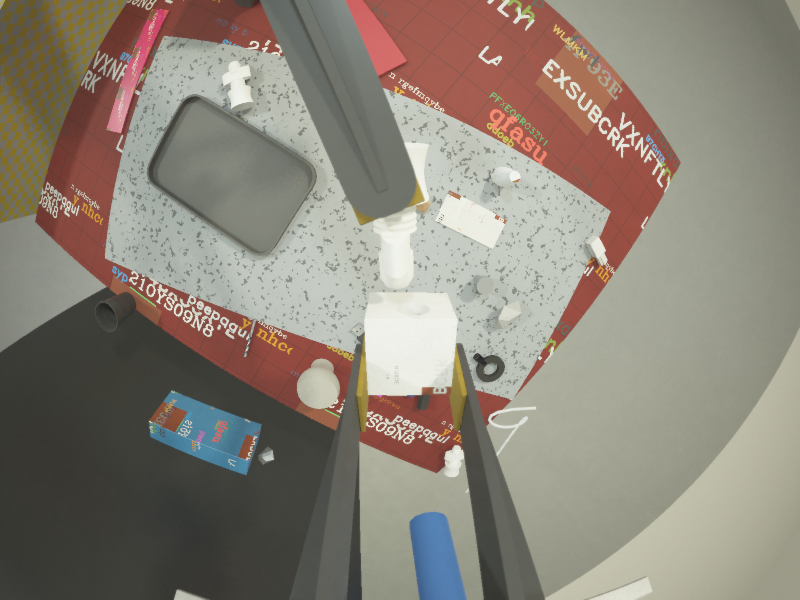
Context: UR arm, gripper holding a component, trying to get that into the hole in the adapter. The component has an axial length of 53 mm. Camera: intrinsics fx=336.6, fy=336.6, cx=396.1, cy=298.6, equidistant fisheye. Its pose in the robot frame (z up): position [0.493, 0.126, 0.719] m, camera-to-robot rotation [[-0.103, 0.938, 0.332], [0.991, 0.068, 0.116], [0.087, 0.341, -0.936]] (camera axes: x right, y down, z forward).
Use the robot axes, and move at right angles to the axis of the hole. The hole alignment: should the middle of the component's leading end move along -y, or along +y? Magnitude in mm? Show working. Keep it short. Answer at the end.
Move right ≈ 6.8 mm, along [-0.10, 0.99, 0.11]
Move farther from the camera ≈ 1.0 mm, along [-0.03, 0.11, -0.99]
y: 6.8 × 0.99 + 1.0 × 0.11 = 6.8 mm
So: +y, 6.8 mm
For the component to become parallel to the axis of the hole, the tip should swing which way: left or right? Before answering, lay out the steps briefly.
Tip at (396, 282)
20 mm back along its center line: (395, 235)
If it were straight, that would be at (397, 233)
The difference has a component of 1.4 px left
At about 2.66 px/mm, that's 1.4 / 2.66 = 0.5 mm
Its tail end leans asin(0.5 / 20) = 1° that way, so its tip points right
So: left
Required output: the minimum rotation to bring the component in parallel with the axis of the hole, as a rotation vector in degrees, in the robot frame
[1, -9, -3]
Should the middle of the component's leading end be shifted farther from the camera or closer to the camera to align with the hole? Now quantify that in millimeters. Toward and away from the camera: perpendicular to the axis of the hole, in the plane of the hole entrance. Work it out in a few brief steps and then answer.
Tip at (396, 282), hole at (413, 309)
Gap along the axis ≈ 11.7 mm
Pushed straight in, it lands at (396, 309)
Its miss has a component of 0.9 px closer to the camera
Scale that way ≈ 0.95 px/mm
Offset = 0.9 / 0.95 = 0.9 mm
So: farther, 0.9 mm
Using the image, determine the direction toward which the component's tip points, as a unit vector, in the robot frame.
[0.97, 0.15, -0.19]
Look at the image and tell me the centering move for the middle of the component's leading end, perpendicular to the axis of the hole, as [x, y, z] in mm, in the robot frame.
[-0.7, 6.8, -0.2]
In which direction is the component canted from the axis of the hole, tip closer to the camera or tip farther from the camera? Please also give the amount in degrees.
farther, 10°
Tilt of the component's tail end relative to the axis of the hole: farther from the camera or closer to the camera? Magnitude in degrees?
closer, 10°
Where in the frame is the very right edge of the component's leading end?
(409, 282)
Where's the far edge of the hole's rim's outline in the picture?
(413, 302)
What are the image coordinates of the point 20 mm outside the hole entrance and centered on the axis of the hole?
(414, 262)
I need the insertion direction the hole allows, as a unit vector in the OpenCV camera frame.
[0.00, 0.93, 0.36]
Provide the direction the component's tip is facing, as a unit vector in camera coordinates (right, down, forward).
[0.03, 0.86, 0.51]
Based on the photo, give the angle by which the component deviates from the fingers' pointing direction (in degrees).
22°
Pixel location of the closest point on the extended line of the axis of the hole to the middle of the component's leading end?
(413, 282)
